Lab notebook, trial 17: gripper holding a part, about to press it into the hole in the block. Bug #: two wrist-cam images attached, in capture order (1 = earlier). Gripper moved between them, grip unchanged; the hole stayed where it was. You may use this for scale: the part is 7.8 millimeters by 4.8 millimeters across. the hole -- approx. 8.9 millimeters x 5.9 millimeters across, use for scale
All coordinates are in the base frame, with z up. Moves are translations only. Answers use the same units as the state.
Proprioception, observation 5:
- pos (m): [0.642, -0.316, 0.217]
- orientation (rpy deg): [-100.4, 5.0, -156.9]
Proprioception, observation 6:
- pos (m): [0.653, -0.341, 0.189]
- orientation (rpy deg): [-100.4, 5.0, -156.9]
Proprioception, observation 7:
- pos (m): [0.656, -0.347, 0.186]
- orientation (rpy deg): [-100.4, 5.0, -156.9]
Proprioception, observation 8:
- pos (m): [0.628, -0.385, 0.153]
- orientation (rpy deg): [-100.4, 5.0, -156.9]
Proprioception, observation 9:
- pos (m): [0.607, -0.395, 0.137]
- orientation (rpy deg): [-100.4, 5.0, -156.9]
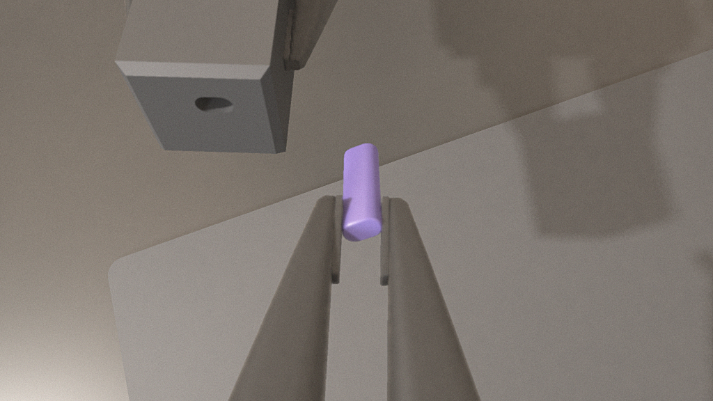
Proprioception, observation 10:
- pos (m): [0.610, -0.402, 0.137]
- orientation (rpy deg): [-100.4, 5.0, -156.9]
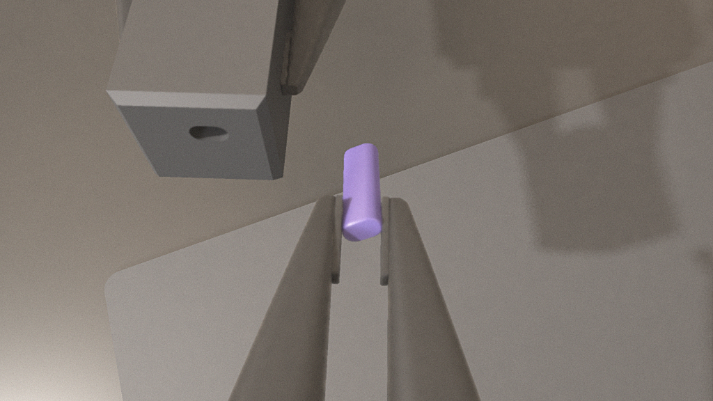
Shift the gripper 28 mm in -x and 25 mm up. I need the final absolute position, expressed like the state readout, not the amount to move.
[0.582, -0.402, 0.162]
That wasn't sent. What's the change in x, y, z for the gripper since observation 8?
[-0.018, -0.017, -0.016]
